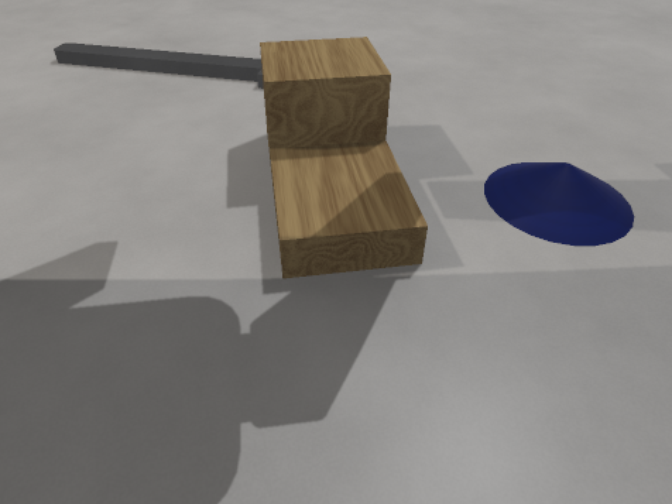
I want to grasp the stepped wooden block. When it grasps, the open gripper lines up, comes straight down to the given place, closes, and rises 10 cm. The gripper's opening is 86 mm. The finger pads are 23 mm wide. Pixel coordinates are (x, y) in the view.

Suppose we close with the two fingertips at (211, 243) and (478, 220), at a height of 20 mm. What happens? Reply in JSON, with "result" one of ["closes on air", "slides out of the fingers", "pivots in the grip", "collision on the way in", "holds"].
{"result": "closes on air"}
